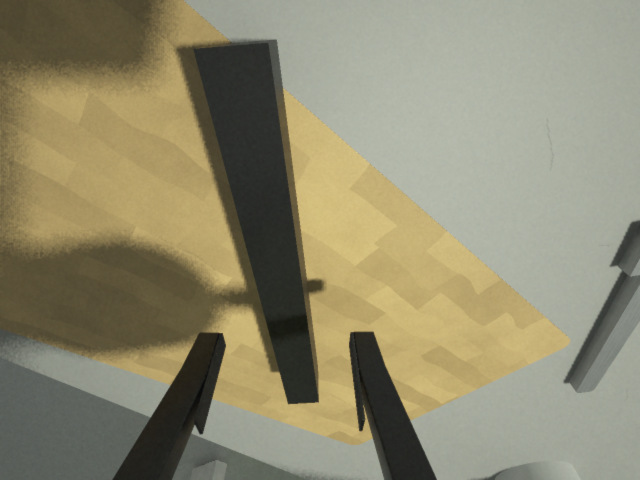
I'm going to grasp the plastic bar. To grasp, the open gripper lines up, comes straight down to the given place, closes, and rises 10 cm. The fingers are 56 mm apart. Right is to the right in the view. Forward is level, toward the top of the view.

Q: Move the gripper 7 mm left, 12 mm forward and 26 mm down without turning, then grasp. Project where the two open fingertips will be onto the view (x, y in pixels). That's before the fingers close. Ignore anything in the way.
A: (218, 278) and (331, 278)

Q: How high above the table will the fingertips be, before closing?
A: 12 mm

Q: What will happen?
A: It's held firmly, and lifts cleanly.

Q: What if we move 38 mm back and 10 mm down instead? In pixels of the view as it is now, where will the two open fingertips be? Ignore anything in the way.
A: (242, 366) and (343, 365)

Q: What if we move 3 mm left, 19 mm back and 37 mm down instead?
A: (240, 304) and (335, 304)

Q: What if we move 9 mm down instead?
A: (229, 322) and (348, 321)

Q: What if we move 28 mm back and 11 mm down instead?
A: (239, 354) and (344, 353)

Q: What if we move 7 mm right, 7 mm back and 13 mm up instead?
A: (237, 375) and (367, 373)

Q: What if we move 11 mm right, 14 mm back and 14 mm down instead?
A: (257, 331) and (365, 331)

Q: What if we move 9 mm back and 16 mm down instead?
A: (235, 323) and (345, 323)
